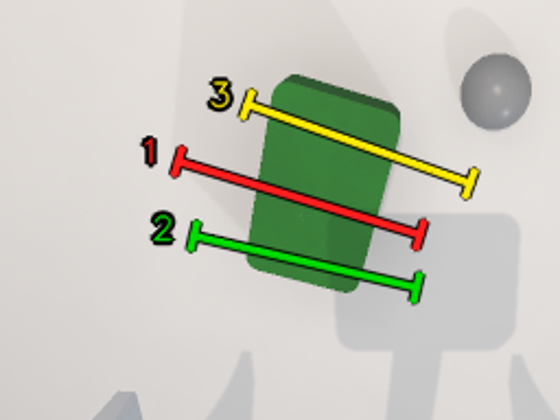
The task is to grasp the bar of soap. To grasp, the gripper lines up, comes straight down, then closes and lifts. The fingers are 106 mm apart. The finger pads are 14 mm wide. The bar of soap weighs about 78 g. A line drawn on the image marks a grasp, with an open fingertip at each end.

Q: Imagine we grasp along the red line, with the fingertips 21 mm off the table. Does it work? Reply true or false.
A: true
